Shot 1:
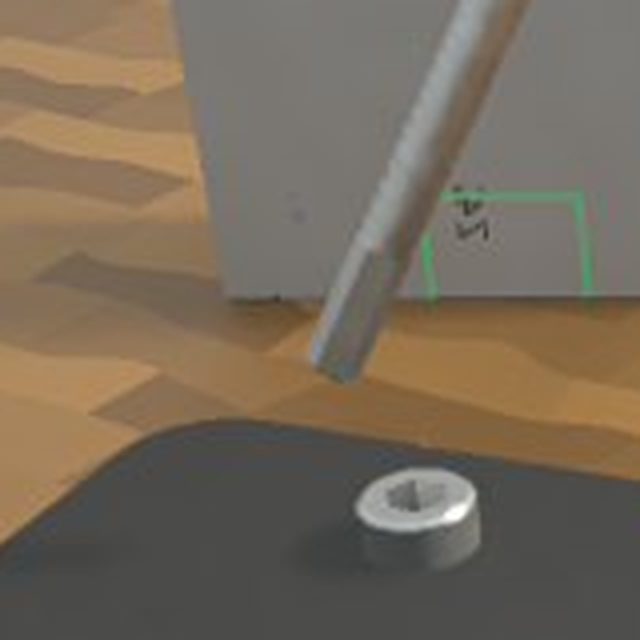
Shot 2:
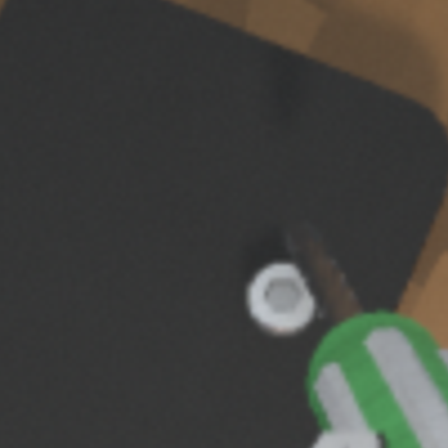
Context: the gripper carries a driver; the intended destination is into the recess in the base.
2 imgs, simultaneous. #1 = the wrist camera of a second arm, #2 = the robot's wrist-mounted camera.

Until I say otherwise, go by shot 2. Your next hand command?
Swing the driver's top 8° left and 30° up in the image, pivoting on its tip. Roll it 23° clockwise, as seen from its top. Move the driver 2.0 mm left and 5.1 mm down in the image. Then slide it straight in.
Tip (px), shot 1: [330, 369]
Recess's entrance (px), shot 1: [415, 495]
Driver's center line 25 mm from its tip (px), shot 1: [471, 53]
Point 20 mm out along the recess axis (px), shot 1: [378, 241]
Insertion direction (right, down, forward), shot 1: [0.04, 0.84, 0.54]
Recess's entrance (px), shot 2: [282, 295]
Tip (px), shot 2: [299, 235]
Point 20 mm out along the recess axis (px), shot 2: [283, 256]
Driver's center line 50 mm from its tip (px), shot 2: [374, 374]
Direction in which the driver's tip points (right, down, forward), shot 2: [-0.13, -0.39, 0.91]
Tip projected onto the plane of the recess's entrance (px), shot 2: [299, 254]
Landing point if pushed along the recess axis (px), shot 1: [349, 485]
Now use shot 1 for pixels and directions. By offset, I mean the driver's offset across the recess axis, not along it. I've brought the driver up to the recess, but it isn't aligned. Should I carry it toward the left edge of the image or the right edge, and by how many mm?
The right edge, 4.7 mm
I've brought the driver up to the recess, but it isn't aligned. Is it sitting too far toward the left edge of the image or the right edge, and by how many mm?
The left edge, 4.7 mm
